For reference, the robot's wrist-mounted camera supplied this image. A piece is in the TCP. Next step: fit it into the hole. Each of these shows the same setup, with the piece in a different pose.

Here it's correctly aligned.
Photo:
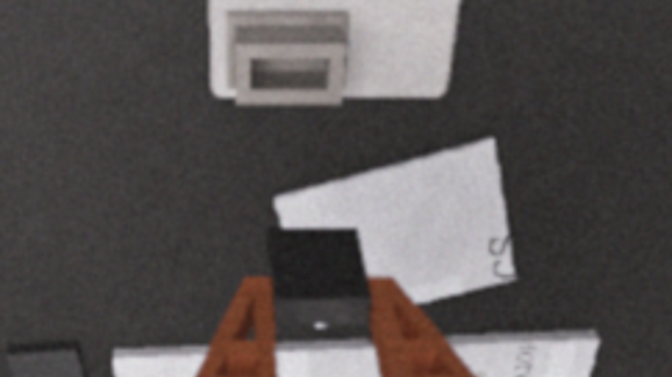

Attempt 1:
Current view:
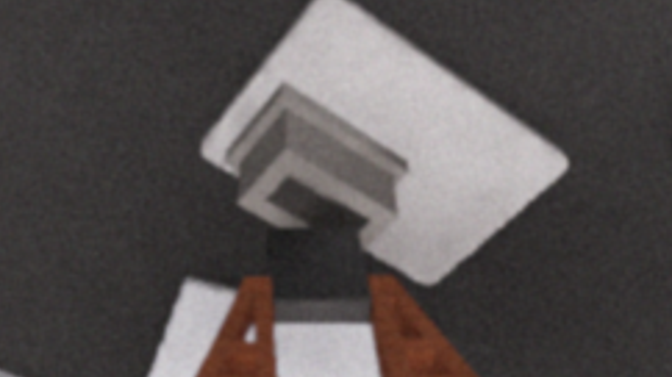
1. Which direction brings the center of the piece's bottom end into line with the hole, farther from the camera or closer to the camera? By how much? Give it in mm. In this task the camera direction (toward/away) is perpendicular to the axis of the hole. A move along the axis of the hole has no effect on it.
Closer, 1 mm

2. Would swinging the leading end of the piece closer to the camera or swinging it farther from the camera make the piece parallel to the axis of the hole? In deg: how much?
Closer, 8°

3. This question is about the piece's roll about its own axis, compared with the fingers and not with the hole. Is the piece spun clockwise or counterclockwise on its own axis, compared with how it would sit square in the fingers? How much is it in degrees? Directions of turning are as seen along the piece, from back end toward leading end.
0°

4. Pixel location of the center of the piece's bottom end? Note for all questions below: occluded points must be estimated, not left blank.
x=311, y=238

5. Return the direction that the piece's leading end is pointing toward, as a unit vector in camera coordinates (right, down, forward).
[-0.03, -0.63, 0.78]

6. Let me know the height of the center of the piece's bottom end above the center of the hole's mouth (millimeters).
6 mm

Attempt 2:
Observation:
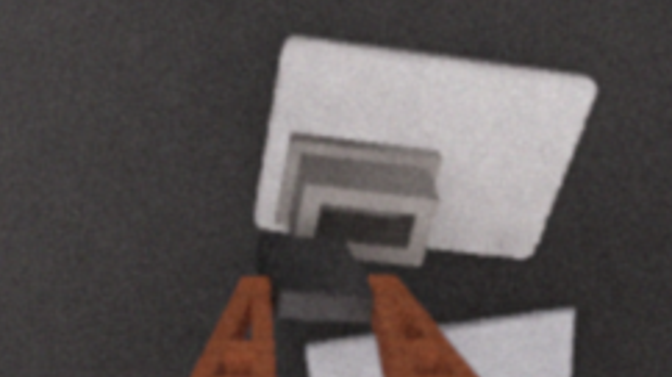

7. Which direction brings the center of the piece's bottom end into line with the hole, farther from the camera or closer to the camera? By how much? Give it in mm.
Farther, 4 mm

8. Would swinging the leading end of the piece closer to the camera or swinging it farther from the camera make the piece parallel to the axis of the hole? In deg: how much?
Closer, 6°

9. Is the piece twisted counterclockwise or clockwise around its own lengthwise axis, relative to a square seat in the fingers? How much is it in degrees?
Clockwise, 8°

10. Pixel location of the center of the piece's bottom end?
x=299, y=249

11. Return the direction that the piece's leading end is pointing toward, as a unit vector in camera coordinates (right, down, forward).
[-0.16, -0.51, 0.85]

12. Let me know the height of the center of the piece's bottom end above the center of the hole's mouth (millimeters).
9 mm

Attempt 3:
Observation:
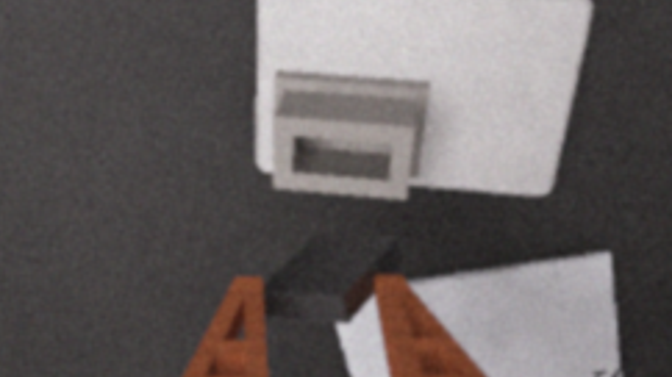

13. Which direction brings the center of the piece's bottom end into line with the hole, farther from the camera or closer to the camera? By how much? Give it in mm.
Closer, 7 mm

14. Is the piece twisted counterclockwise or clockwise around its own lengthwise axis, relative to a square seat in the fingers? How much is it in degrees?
Counterclockwise, 15°

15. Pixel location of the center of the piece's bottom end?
x=359, y=247

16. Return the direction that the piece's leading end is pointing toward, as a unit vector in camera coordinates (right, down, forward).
[0.50, -0.51, 0.70]

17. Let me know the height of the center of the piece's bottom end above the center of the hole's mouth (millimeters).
17 mm

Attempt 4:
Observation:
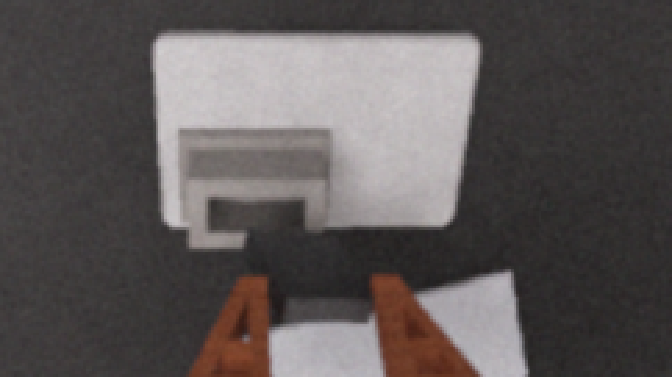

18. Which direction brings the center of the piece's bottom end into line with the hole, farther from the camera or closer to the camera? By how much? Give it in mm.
Farther, 1 mm

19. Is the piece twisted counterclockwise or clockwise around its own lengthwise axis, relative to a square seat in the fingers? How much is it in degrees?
Clockwise, 13°

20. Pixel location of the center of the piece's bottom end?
x=285, y=241

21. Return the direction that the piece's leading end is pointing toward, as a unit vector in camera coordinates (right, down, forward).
[-0.31, -0.59, 0.75]

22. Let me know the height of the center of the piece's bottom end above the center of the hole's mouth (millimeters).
11 mm

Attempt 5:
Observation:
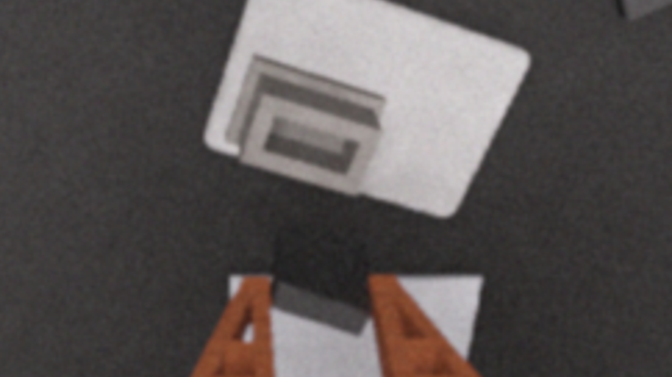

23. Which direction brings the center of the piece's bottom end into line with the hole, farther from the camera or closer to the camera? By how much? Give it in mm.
Closer, 4 mm

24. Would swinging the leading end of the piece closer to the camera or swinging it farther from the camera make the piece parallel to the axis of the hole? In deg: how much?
0°

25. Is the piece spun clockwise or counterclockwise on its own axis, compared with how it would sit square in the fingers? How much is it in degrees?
Clockwise, 19°

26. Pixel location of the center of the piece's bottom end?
x=321, y=240

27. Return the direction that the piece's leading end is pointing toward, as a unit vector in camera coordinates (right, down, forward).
[0.06, -0.60, 0.80]

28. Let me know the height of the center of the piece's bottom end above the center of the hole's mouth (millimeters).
29 mm

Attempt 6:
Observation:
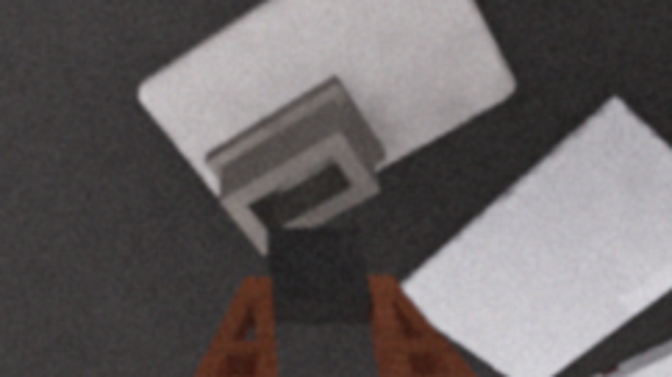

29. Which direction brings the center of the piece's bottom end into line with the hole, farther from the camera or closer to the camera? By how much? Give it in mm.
Closer, 2 mm

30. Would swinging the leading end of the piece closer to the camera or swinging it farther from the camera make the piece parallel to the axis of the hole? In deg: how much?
Closer, 2°

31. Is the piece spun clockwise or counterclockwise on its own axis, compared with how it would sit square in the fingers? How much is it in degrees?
0°

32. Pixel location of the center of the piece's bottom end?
x=311, y=238

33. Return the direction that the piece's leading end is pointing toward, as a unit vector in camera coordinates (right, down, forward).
[-0.03, -0.63, 0.78]

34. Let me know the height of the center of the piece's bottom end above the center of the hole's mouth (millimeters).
9 mm

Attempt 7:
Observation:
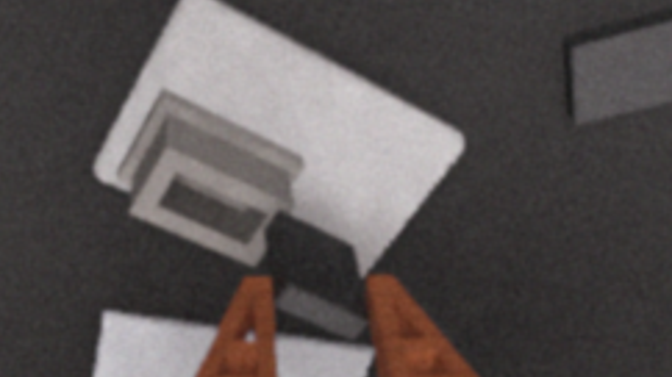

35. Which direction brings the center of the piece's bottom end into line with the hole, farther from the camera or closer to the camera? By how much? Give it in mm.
Closer, 5 mm

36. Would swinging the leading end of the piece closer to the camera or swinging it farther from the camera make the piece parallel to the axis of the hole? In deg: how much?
0°

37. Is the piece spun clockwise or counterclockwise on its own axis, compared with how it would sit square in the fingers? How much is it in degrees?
Clockwise, 30°

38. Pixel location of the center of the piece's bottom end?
x=308, y=236

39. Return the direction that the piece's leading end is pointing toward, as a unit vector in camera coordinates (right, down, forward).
[-0.06, -0.65, 0.76]

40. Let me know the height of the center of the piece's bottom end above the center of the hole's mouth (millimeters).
4 mm
